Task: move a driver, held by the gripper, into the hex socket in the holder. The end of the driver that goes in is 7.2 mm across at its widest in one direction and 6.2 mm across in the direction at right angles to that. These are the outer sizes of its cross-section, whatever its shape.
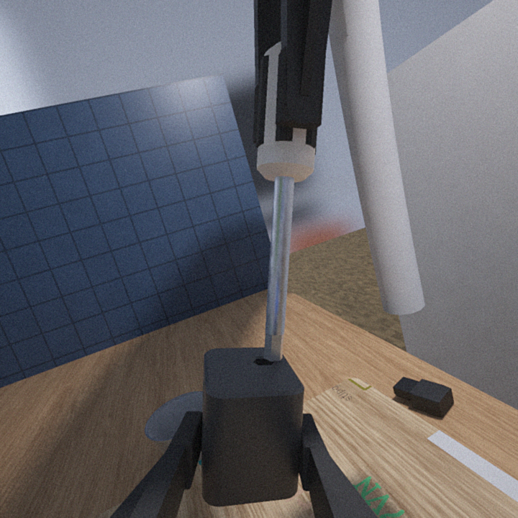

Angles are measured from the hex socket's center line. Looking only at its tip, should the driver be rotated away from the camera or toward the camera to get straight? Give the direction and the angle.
Away from the camera, 4°
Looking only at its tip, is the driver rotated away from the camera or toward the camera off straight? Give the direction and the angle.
Toward the camera, 4°
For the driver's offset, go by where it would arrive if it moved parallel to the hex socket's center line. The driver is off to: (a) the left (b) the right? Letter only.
b
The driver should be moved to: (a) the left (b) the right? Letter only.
a
